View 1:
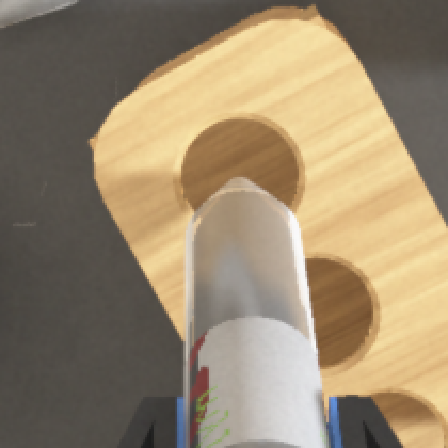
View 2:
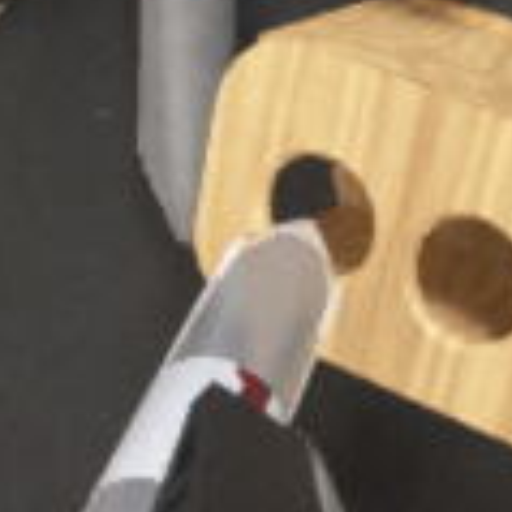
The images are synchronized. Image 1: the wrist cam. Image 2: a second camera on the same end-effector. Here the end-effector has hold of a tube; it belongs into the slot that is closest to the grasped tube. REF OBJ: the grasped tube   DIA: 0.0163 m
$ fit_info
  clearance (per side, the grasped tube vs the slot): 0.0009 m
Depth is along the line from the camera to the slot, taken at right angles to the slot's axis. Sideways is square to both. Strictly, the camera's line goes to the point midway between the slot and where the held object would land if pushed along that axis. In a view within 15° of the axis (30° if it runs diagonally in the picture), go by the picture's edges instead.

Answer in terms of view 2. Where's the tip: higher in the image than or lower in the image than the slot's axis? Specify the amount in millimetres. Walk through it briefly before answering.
Tip at (304, 232), slot at (314, 219)
Gap along the axis ≈ 4.0 mm
Pushed straight in, it lands at (319, 224)
Its miss has a component of 6.4 px toward the bottom of the picture
Scale that way ≈ 7.16 px/mm
Offset = 6.4 / 7.16 = 0.9 mm
Answer: lower, 0.9 mm

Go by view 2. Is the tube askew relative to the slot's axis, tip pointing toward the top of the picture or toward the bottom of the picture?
up

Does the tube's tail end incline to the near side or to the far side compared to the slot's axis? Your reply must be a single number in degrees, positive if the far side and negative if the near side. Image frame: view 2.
-10
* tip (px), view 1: (239, 189)
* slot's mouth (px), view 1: (239, 178)
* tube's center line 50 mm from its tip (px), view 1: (253, 397)
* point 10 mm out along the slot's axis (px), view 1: (236, 189)
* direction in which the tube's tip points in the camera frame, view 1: [0.01, -0.54, 0.84]
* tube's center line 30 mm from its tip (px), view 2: (248, 348)
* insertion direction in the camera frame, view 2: [0.38, -0.36, 0.85]
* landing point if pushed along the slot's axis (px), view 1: (239, 184)
